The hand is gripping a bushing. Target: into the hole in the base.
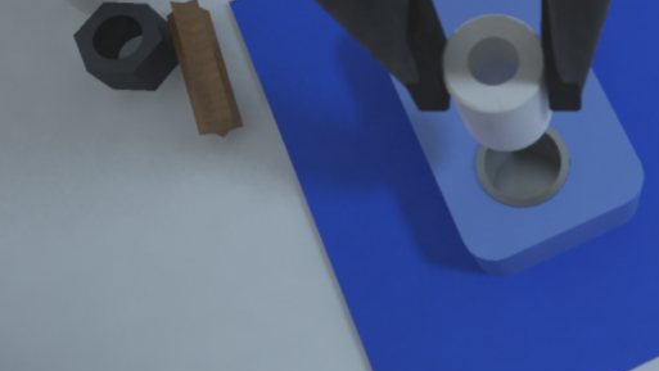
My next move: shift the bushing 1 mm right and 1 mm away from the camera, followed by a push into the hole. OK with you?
No. Swing the bushing's top 3.2 deg away from the camera, pivoting on its bottom. Then make that move, and guide it straight in.

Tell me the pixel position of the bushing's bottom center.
(507,108)

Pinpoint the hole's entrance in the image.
(522,161)

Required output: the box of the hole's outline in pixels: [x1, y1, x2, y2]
[483, 125, 561, 198]

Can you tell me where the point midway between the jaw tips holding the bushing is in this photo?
(500,81)

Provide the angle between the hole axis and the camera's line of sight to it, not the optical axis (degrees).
20.1 deg

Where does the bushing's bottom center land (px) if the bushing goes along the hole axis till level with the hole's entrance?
(521,165)

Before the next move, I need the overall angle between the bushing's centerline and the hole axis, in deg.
3.3 deg
